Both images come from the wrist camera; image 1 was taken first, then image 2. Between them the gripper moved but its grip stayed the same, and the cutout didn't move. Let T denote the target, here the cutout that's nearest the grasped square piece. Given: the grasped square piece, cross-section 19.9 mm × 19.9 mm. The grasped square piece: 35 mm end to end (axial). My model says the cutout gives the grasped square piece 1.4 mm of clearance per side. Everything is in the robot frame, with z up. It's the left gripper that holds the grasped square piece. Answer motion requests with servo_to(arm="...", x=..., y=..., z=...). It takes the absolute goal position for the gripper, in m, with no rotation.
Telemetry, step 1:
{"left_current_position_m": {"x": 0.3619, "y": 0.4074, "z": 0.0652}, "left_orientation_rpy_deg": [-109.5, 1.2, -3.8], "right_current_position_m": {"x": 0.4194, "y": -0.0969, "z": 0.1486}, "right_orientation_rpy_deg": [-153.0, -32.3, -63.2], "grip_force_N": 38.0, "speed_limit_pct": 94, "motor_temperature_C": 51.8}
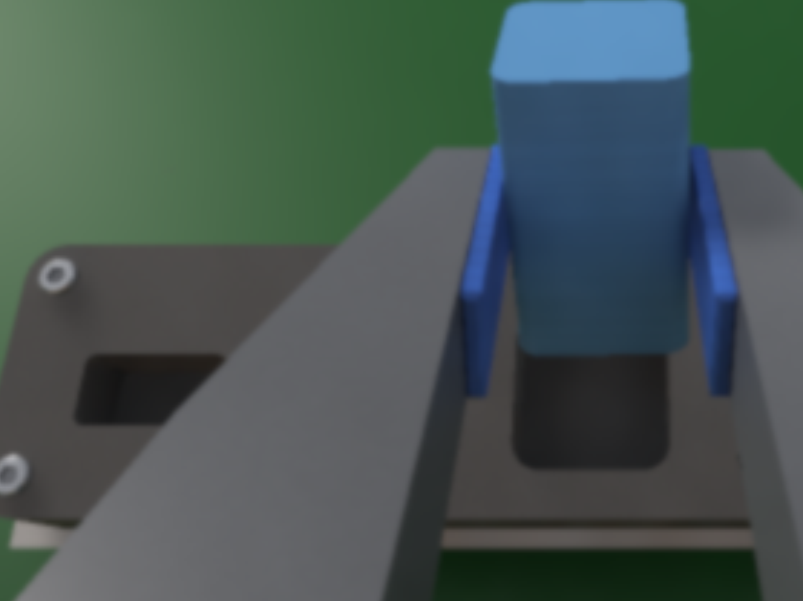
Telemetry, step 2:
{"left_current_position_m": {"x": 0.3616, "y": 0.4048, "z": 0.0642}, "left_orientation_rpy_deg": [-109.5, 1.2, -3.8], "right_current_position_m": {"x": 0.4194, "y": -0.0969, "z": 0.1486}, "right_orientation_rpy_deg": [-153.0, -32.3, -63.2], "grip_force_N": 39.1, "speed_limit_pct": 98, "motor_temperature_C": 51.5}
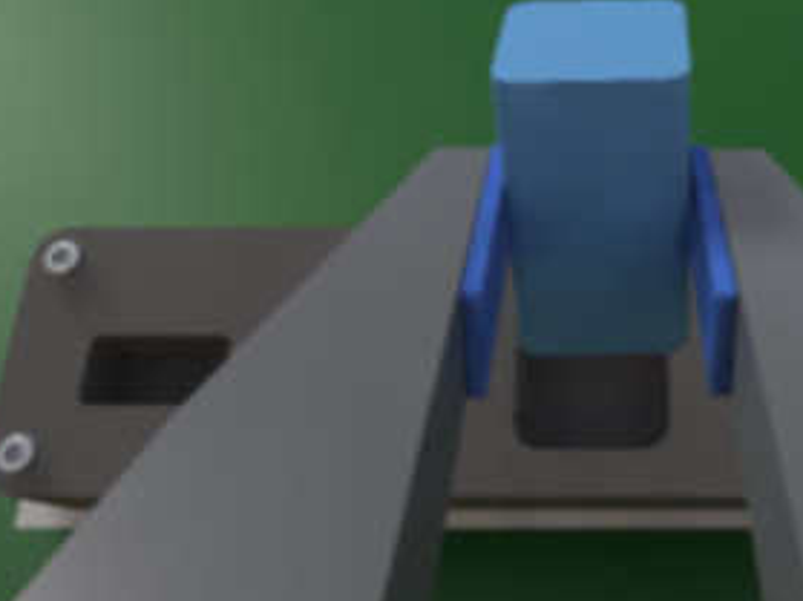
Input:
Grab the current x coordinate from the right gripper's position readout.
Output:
0.4194 m
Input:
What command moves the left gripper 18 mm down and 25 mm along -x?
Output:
servo_to(arm="left", x=0.3366, y=0.4048, z=0.0462)
